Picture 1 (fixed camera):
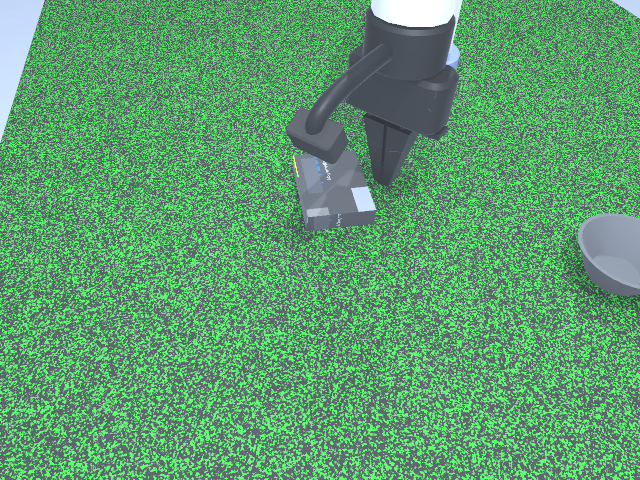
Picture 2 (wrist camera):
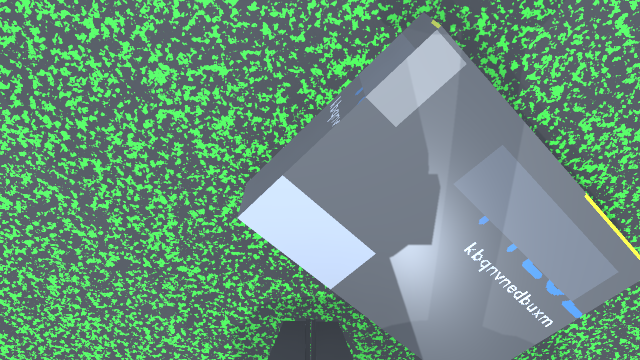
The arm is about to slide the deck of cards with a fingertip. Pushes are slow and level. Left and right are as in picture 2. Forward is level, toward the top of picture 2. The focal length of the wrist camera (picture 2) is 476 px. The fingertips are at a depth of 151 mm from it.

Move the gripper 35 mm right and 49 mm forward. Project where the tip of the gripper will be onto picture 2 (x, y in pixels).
(440, 200)

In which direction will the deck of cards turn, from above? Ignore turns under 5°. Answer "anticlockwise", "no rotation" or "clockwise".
clockwise
